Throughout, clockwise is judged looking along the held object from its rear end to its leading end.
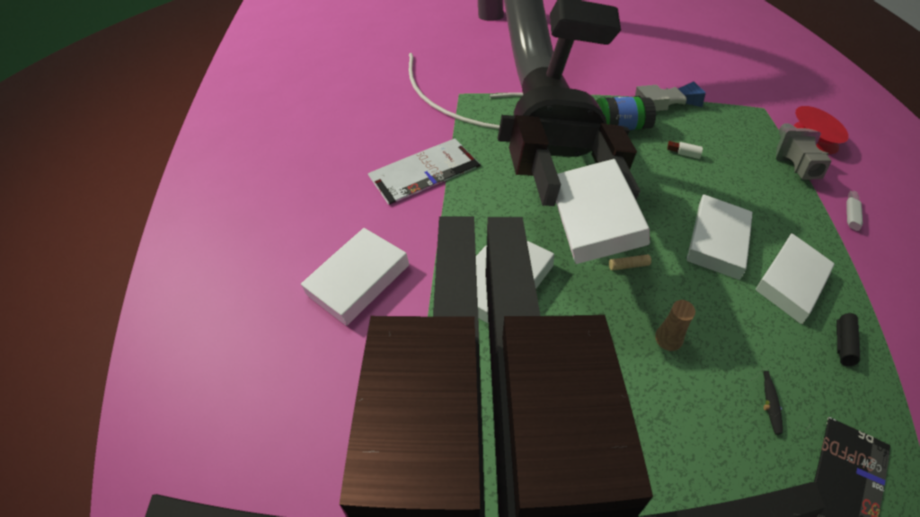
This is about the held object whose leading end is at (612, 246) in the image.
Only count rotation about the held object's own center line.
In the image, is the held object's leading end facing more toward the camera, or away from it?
toward

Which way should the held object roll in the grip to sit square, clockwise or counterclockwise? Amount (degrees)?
counterclockwise, 23.5°
